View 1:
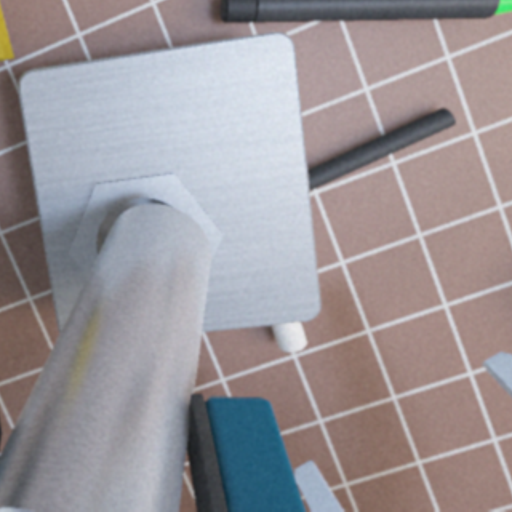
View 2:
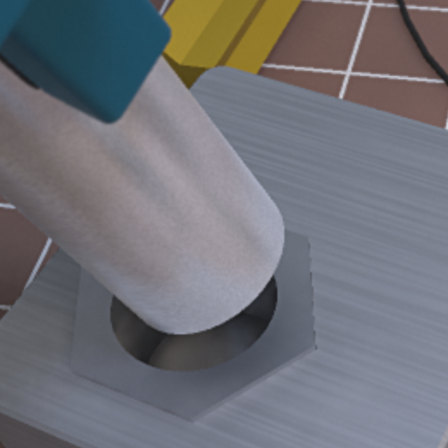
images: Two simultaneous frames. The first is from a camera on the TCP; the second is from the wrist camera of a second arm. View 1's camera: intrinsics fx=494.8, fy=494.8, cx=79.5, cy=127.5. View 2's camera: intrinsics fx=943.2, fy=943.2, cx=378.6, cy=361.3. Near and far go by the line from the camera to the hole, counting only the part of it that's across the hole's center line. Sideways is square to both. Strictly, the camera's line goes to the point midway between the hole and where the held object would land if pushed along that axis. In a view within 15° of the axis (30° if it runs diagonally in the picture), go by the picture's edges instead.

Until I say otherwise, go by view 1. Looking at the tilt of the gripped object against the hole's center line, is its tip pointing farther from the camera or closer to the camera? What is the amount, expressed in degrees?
Closer, 10°
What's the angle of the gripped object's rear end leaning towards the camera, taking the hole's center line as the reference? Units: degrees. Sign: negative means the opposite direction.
-10
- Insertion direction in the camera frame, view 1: [0.07, -0.12, 0.99]
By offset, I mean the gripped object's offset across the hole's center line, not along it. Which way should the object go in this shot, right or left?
It should go left.
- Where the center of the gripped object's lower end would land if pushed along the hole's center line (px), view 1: (155, 236)
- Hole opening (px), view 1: (144, 244)
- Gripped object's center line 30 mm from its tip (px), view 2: (107, 152)
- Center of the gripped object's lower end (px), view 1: (158, 249)
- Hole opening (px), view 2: (194, 300)
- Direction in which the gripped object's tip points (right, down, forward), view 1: [0.31, -0.33, 0.89]
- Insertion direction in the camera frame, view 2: [0.05, 0.54, 0.84]
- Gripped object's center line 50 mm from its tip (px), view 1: (121, 372)
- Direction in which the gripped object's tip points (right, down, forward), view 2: [0.37, 0.46, 0.81]
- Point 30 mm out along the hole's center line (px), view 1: (150, 282)
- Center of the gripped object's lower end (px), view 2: (205, 257)
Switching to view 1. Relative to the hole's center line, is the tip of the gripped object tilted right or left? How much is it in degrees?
Right, 16°
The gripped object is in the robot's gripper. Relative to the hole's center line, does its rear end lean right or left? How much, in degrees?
Left, 16°
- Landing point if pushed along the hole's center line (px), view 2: (218, 298)
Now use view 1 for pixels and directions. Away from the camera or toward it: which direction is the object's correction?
Away from the camera.
